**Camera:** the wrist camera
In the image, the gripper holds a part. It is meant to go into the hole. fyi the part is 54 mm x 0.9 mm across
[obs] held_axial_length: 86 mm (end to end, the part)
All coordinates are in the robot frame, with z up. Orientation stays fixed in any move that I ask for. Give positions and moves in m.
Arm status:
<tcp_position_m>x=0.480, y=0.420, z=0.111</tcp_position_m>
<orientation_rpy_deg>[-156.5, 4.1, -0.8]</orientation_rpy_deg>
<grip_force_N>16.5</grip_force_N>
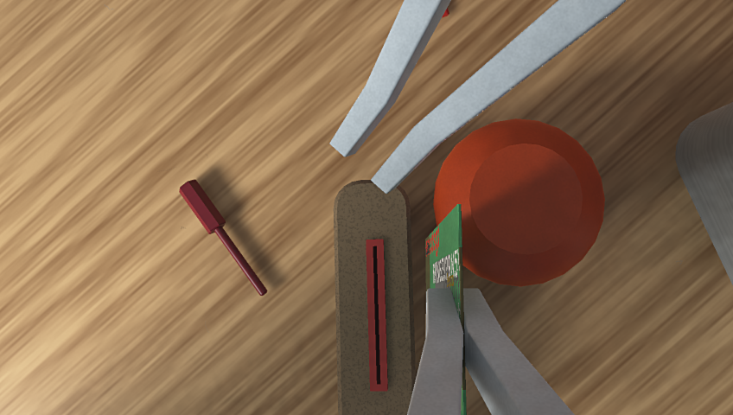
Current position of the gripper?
x=0.480, y=0.420, z=0.111
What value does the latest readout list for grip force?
16.5 N
